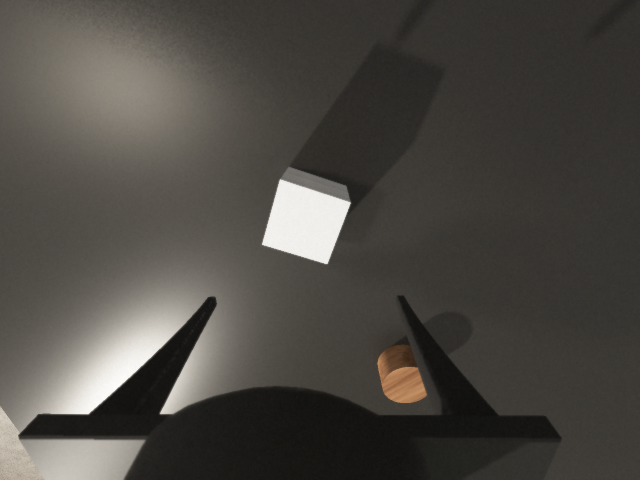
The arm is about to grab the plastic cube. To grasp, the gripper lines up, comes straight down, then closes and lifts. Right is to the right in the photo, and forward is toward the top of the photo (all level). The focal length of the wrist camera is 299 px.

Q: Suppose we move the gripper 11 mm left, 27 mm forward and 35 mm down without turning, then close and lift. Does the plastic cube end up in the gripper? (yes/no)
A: yes

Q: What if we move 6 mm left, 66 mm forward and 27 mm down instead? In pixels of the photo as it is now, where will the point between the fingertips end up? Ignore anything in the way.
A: (293, 133)

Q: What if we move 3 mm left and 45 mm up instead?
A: (285, 387)
